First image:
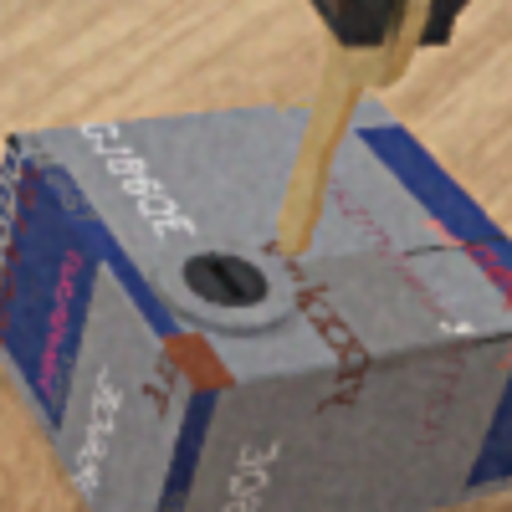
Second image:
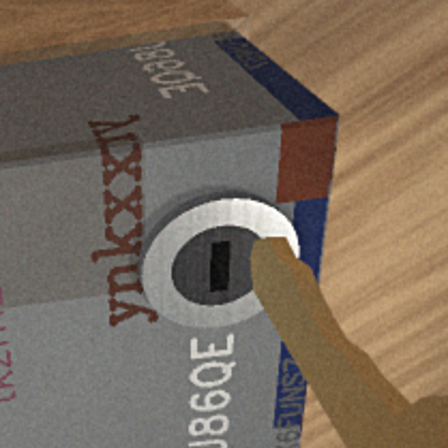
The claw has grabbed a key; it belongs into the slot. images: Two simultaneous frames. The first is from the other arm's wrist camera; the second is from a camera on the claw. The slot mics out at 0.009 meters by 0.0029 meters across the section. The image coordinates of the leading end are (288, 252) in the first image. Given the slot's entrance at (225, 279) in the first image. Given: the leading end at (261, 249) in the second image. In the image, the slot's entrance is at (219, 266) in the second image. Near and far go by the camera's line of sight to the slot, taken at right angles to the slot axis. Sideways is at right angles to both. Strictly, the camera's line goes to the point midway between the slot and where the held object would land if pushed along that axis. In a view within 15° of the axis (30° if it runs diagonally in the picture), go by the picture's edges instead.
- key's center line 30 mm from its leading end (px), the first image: (341, 86)
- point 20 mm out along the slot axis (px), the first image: (253, 178)
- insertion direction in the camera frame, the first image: [-0.16, 0.85, 0.50]
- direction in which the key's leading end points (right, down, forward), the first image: [-0.18, 0.85, 0.49]
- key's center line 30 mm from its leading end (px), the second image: (379, 427)
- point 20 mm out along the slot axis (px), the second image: (272, 353)
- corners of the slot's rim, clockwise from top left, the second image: (211, 242), (230, 240), (228, 289), (209, 292)
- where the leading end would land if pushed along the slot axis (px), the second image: (220, 192)
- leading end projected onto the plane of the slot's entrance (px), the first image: (265, 329)
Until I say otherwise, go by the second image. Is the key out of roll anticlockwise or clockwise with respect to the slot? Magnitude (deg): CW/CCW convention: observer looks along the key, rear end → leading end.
clockwise, 8°
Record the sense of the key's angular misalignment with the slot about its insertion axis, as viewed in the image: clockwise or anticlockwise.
clockwise
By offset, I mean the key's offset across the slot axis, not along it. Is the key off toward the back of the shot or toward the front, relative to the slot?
Toward the front
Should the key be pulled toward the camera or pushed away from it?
pushed
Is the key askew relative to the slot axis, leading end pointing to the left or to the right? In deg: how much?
right, 1°
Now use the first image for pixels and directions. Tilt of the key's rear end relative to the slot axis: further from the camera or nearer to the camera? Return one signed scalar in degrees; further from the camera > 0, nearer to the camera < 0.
1
